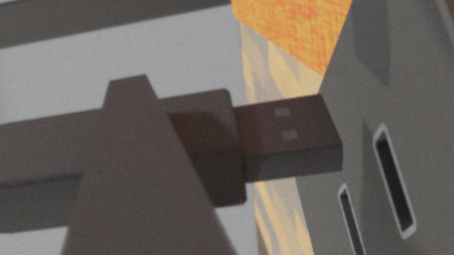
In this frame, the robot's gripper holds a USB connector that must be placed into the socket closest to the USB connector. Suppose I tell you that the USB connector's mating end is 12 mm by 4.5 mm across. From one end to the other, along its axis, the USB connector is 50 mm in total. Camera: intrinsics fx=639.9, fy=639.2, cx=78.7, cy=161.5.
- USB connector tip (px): (331, 130)
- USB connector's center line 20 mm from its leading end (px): (178, 152)
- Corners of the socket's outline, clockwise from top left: (384, 128), (414, 223), (402, 233), (374, 143)
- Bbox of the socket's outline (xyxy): [374, 128, 414, 233]
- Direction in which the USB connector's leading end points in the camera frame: [0.97, -0.14, -0.20]
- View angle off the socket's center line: 72°
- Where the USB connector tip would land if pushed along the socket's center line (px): (376, 123)
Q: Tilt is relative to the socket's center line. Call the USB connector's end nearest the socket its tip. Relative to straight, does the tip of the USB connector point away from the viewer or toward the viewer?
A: toward
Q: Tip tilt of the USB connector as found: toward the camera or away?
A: As found, the tip is tilted 4° toward the camera.
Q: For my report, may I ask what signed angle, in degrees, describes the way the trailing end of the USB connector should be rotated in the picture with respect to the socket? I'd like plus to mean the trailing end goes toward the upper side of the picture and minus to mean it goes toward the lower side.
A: -2°
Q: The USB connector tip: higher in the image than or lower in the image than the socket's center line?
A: Higher
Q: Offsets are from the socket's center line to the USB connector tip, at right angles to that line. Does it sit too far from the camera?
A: Yes.
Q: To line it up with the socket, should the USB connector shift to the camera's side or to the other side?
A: the camera's side
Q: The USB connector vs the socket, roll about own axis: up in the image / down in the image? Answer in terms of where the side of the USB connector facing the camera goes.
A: Up
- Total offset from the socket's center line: 8 mm
